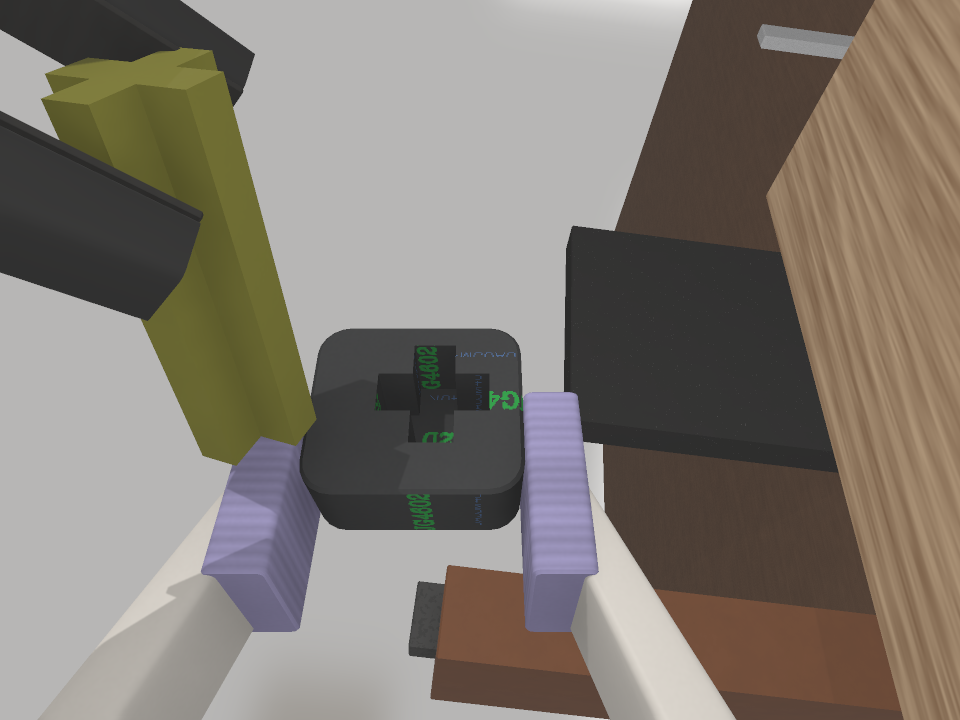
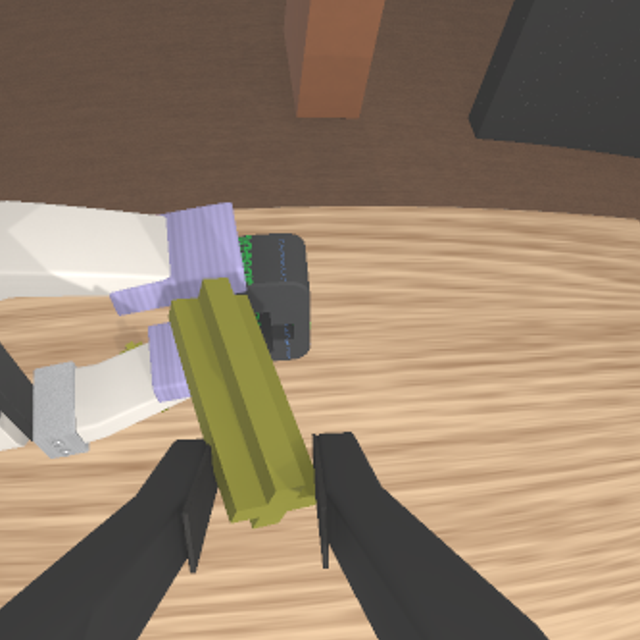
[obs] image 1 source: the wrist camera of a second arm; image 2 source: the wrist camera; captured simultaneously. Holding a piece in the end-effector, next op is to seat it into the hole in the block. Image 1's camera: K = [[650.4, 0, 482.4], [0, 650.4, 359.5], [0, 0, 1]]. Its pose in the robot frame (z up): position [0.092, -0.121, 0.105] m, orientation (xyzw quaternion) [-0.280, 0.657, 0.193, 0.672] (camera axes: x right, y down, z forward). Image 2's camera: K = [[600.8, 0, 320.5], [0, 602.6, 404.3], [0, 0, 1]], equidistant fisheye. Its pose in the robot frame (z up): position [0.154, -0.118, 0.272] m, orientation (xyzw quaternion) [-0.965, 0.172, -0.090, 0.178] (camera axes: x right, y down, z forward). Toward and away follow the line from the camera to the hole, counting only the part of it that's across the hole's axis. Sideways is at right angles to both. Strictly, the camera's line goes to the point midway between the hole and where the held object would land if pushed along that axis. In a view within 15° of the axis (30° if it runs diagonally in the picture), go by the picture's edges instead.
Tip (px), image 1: (256, 418)
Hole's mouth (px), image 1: (433, 391)
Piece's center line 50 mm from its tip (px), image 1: (153, 129)
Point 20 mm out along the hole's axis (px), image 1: (425, 329)
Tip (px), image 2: (207, 305)
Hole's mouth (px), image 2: (258, 334)
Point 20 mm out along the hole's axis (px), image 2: (260, 392)
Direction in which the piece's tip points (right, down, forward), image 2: [-0.35, -0.83, 0.44]
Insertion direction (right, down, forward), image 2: [-0.09, -0.89, 0.45]
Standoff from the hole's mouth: 10 mm
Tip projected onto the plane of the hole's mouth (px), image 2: (208, 276)
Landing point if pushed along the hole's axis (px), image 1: (270, 443)

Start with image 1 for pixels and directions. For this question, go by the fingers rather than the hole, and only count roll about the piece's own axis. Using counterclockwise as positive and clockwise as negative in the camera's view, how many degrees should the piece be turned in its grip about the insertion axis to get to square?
+20°

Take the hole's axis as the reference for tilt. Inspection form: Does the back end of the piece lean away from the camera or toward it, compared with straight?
The back end leans 15° away from the camera.

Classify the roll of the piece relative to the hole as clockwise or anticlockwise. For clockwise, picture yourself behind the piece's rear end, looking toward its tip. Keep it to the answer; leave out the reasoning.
Clockwise
